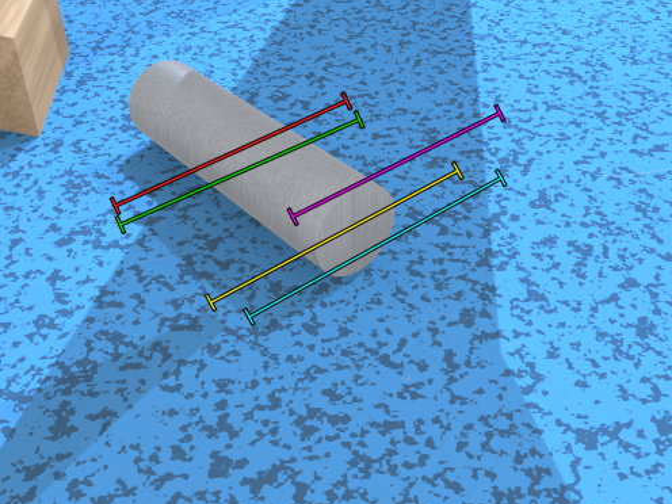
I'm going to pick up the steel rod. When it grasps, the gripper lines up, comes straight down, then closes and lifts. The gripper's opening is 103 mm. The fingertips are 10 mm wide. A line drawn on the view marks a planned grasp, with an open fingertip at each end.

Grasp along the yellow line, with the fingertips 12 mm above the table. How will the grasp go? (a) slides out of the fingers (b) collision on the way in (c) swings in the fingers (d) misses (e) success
c
